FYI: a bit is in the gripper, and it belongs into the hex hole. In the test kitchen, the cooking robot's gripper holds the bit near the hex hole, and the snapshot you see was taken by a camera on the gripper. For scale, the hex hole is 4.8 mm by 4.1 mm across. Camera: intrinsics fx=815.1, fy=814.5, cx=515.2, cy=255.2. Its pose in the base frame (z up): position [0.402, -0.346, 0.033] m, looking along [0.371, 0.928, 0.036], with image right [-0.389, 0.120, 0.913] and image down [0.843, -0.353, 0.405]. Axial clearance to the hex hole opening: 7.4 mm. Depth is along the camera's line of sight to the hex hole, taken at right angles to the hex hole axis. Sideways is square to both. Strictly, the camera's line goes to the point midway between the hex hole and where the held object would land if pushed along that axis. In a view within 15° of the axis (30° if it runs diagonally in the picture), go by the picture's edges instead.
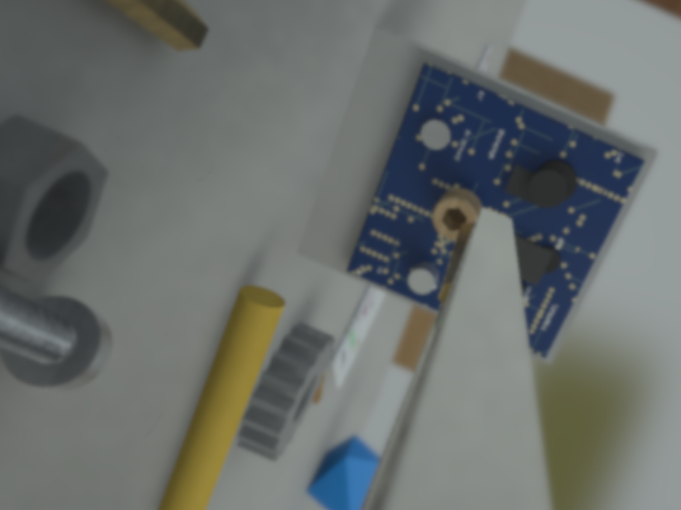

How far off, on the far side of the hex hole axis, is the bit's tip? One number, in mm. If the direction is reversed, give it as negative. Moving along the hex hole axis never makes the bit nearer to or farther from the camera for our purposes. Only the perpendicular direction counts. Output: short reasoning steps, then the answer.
Tip at [469, 232], hex hole at [454, 219]
Gap along the axis ≈ 7.4 mm
Pushed straight in, it lands at [476, 218]
Its miss has a component of 11.8 px towards the camera
Scale that way ≈ 5.31 px/mm
Offset = 11.8 / 5.31 = 2.2 mm
So: -2.2

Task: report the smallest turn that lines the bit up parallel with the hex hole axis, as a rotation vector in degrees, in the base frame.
[4, 0, 10]

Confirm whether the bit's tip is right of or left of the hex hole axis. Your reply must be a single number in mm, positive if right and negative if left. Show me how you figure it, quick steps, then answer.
Tip at [469, 232], hex hole at [454, 219]
Gap along the axis ≈ 7.4 mm
Pushed straight in, it lands at [476, 218]
Its miss has a component of 19.0 px right
Scale that way ≈ 5.71 px/mm
Offset = 19.0 / 5.71 = 3.3 mm
So: 3.3

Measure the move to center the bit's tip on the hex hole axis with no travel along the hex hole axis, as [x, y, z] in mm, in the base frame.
[1.8, 0.0, -3.6]

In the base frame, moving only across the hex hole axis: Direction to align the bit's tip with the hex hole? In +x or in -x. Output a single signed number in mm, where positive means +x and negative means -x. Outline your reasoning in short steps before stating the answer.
Move right ≈ -3.3 mm, along [0.11, 0.00, 0.99]
Move away from the camera ≈ 2.2 mm, along [0.99, 0.00, -0.11]
x: -3.3 × 0.11 + 2.2 × 0.99 = 1.8 mm
So: 1.8

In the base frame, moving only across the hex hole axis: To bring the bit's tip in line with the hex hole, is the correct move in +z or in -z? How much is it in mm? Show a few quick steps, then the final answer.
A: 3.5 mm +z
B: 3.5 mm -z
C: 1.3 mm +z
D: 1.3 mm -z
Move right ≈ -3.3 mm, along [0.11, 0.00, 0.99]
Move away from the camera ≈ 2.2 mm, along [0.99, 0.00, -0.11]
z: -3.3 × 0.99 + 2.2 × -0.11 = -3.5 mm
So: B

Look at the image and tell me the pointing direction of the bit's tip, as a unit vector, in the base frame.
[0.17, 0.98, -0.06]

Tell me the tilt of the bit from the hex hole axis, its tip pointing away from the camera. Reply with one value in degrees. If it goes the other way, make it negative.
10

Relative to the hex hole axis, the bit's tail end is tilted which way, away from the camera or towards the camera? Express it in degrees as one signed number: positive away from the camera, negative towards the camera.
-10

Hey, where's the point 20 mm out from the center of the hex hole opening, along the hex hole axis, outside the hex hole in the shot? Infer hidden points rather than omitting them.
[429, 260]

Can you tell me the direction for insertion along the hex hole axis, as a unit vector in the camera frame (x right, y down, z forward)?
[0.12, -0.35, 0.93]

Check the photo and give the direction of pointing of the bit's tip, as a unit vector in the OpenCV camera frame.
[-0.01, -0.23, 0.97]
